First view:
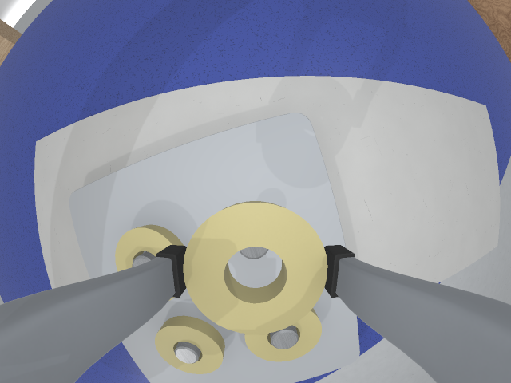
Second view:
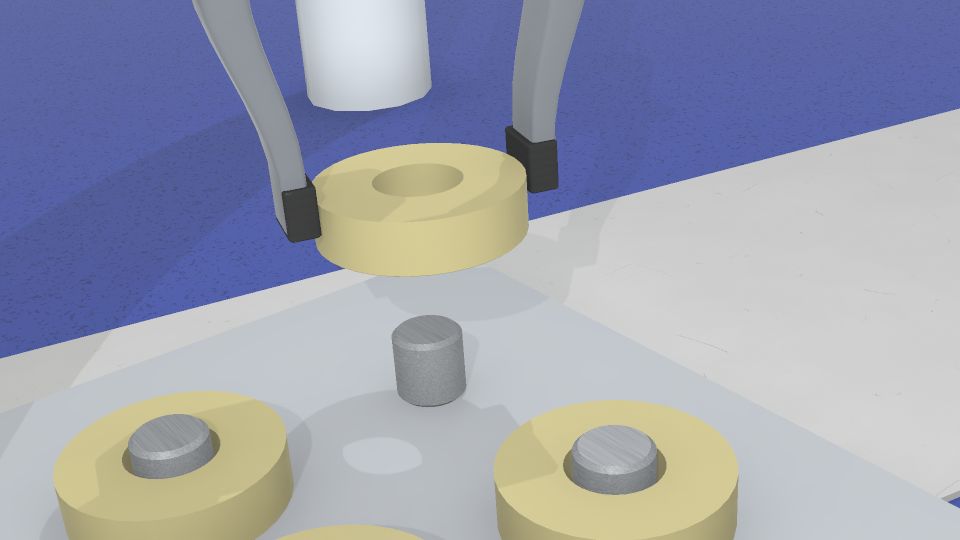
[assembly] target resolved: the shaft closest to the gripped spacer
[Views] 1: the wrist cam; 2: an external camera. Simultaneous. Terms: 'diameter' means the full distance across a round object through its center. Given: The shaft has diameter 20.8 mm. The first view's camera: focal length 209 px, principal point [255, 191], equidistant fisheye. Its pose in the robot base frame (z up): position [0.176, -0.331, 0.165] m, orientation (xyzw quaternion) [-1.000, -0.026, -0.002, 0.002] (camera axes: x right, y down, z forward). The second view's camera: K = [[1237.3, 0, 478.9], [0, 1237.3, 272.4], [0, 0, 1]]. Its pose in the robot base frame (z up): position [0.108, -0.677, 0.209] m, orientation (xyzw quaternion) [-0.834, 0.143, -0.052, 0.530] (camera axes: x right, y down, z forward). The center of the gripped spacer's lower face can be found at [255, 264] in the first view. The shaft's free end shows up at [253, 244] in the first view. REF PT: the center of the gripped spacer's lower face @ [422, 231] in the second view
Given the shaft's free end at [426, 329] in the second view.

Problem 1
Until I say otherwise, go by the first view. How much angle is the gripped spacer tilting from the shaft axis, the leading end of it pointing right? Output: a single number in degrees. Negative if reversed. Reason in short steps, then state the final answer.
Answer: Leading end at [255, 264]
10 mm back along its center line: [255, 271]
If it were straight, that would be at [255, 271]
The difference has a component of 0.1 px right
At about 2.35 px/mm, that's 0.1 / 2.35 = 0.0 mm
Its back end leans asin(0.0 / 10) = 0° that way
Answer: 0
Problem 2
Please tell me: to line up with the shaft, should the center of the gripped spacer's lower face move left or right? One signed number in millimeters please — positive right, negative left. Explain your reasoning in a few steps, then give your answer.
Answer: Leading end at [255, 264], shaft at [253, 244]
Gap along the axis ≈ 32.0 mm
Pushed straight on, it lands at [255, 246]
Its miss has a component of 1.6 px right
Scale that way ≈ 1.62 px/mm
Offset = 1.6 / 1.62 = 1.0 mm
Answer: -1.0
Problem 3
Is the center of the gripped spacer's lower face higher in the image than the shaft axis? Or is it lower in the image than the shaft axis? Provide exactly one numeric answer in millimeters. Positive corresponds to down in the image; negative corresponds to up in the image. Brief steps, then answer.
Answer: Leading end at [255, 264], shaft at [253, 244]
Gap along the axis ≈ 32.0 mm
Pushed straight on, it lands at [255, 246]
Its miss has a component of 2.9 px down in the image
Scale that way ≈ 1.55 px/mm
Offset = 2.9 / 1.55 = 1.9 mm
Answer: 1.9
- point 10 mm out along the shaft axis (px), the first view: [253, 248]
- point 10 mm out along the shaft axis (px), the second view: [423, 298]
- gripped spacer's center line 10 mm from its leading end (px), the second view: [419, 198]
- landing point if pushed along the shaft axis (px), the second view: [431, 331]
